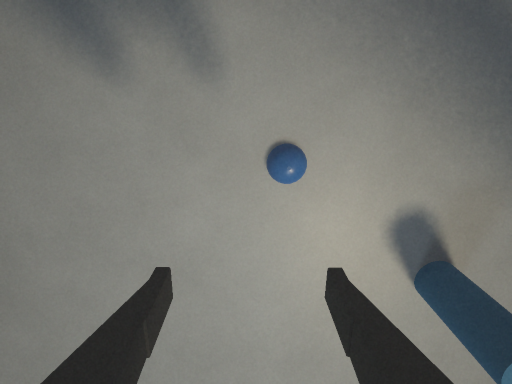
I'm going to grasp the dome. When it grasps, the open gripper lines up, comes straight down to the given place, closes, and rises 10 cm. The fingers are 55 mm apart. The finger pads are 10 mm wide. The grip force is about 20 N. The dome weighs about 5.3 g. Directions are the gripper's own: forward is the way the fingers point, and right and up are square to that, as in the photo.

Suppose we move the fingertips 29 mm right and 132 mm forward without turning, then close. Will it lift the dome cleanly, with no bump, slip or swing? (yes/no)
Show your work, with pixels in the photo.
Open fingertips: (251, 182) and (321, 183)
Their height above the table: 8 mm
Way in: clear.
The fingers overlap it by 5 mm from their tips.
They meet a corner or a slope.
That's too steep for friction to hold.
Answer: no
